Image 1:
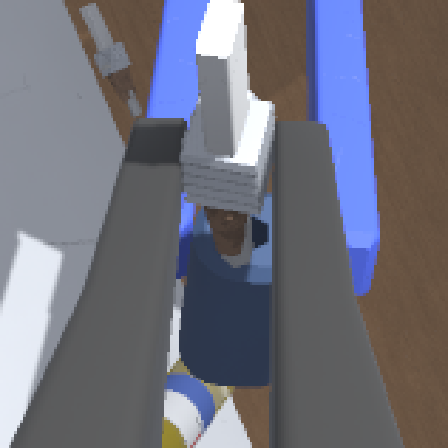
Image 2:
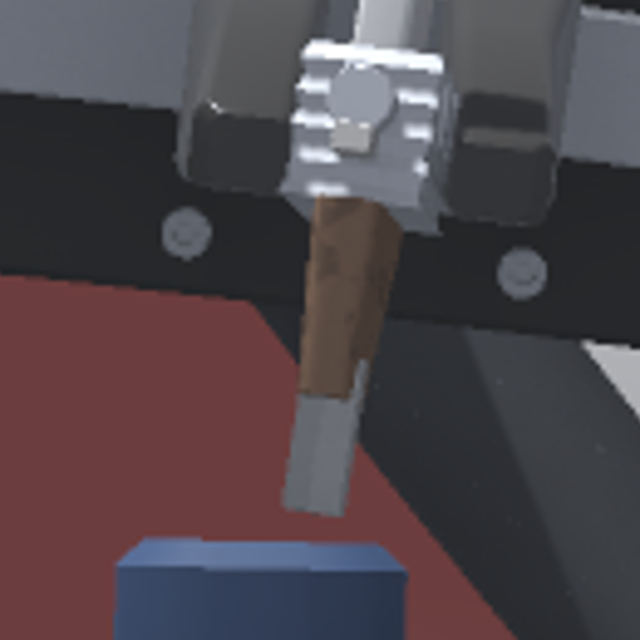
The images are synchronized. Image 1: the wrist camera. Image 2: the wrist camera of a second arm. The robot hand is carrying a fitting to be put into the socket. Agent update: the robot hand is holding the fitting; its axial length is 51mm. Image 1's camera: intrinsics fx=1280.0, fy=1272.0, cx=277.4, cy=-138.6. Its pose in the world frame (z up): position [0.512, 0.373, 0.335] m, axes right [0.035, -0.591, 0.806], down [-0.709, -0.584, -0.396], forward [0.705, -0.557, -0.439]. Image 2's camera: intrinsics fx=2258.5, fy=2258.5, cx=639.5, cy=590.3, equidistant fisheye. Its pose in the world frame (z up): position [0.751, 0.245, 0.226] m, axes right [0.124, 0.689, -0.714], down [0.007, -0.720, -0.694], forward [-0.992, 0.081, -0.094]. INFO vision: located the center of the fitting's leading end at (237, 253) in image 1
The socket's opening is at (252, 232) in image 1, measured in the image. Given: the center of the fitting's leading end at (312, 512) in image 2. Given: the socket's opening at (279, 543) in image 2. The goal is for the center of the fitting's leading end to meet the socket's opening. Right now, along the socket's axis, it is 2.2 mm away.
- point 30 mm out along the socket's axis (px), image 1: (275, 115)
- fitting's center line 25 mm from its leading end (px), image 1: (229, 156)
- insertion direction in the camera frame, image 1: [-0.11, 0.70, 0.71]
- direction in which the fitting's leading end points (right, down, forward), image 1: [0.02, 0.70, 0.71]
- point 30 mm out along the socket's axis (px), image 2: (295, 95)
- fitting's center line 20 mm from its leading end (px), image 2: (359, 224)
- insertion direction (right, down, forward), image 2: [-0.02, 1.00, 0.00]
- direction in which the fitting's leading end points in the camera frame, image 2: [-0.15, 0.99, -0.01]
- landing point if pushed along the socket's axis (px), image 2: (312, 544)
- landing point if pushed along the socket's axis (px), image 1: (236, 260)

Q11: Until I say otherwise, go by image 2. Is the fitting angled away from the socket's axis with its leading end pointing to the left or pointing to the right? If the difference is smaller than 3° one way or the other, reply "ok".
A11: left

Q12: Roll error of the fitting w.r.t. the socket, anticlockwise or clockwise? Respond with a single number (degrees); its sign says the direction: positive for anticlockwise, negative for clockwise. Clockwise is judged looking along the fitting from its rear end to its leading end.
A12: -11

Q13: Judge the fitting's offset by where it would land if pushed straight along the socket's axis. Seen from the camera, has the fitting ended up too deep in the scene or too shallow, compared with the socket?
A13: Too deep

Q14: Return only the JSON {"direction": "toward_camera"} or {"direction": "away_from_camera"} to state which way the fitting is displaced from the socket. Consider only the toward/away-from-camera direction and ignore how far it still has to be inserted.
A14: {"direction": "away_from_camera"}
